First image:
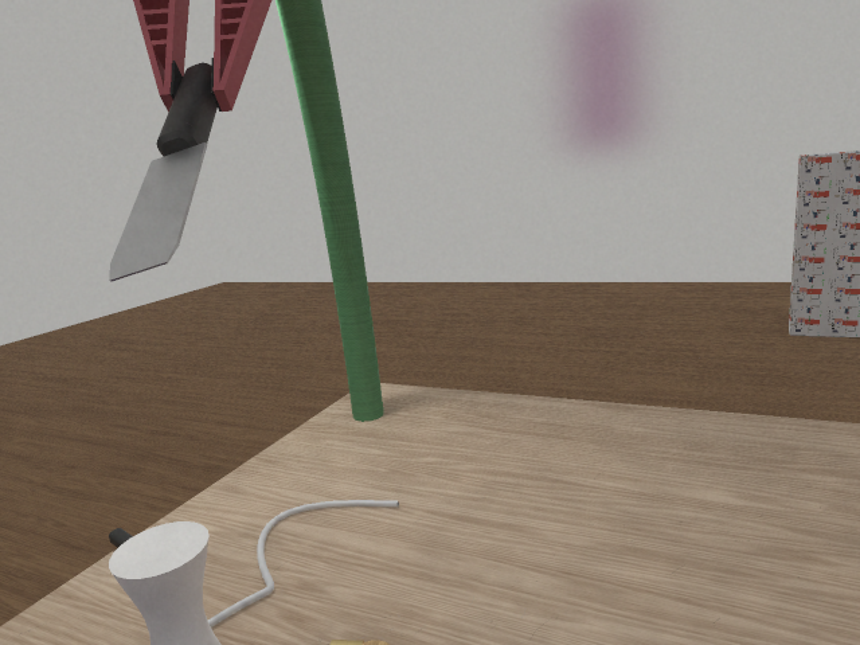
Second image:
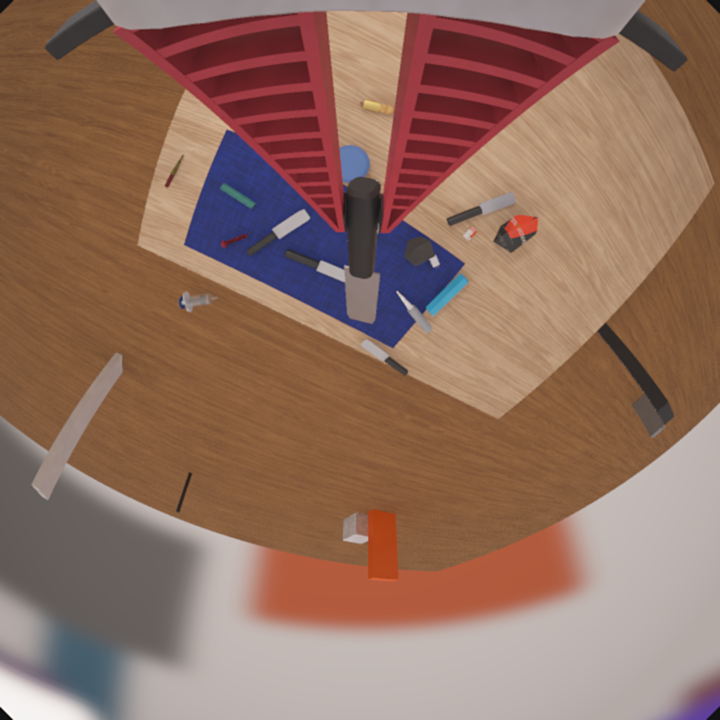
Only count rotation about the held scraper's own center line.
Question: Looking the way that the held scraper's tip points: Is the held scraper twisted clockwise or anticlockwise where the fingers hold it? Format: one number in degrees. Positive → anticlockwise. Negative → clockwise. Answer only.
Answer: -14
